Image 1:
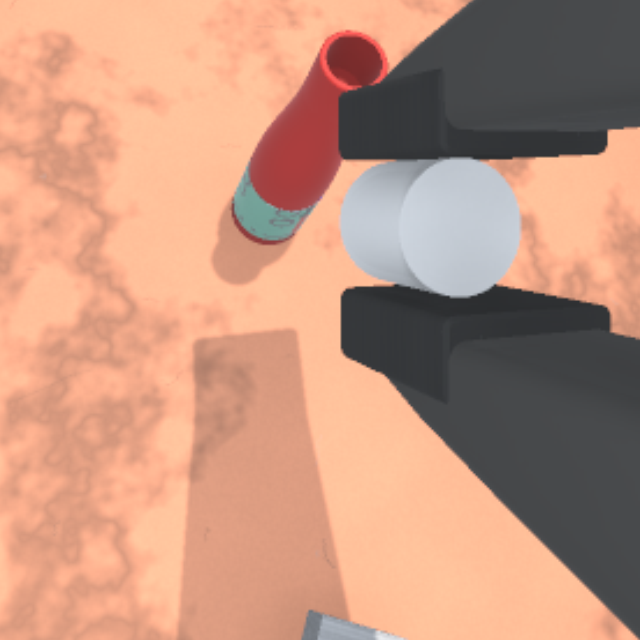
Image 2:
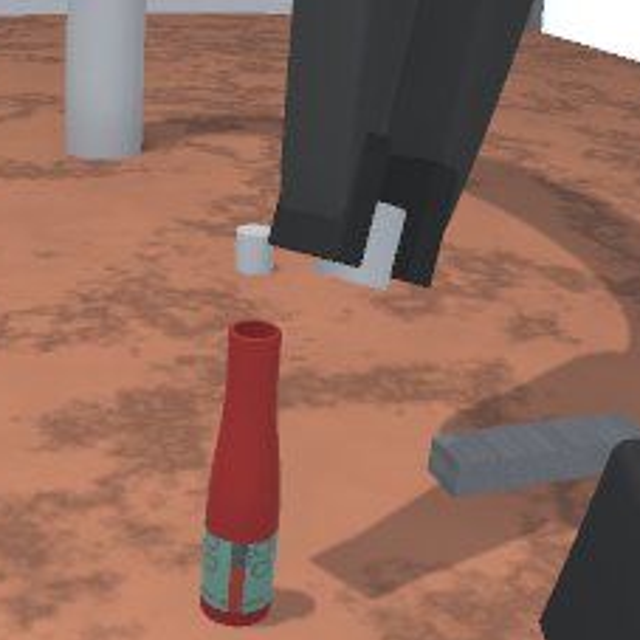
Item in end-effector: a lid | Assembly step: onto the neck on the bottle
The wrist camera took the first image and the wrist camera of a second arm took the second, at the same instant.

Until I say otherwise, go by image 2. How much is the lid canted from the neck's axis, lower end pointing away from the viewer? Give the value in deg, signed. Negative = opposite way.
-19
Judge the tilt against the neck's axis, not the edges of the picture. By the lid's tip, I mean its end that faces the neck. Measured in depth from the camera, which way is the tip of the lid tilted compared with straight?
Toward the camera
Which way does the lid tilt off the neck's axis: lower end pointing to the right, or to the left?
Left
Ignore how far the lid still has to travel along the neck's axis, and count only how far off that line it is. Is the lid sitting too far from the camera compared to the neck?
Yes
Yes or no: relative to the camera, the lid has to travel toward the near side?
Yes
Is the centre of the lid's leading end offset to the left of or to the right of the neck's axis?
Right
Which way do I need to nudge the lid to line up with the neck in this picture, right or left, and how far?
Left, 18 mm
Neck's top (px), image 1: (354, 60)
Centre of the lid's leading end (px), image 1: (394, 221)
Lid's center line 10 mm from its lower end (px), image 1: (430, 224)
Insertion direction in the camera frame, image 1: [-0.24, 0.38, 0.89]
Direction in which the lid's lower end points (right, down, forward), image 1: [-0.36, 0.03, 0.93]
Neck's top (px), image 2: (255, 329)
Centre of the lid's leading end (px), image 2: (349, 281)
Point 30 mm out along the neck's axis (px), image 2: (263, 182)
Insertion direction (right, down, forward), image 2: [0.00, 0.90, 0.43]
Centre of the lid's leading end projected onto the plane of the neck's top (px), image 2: (347, 302)
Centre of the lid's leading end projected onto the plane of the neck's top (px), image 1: (383, 232)
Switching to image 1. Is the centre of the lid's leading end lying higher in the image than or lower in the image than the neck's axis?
Lower
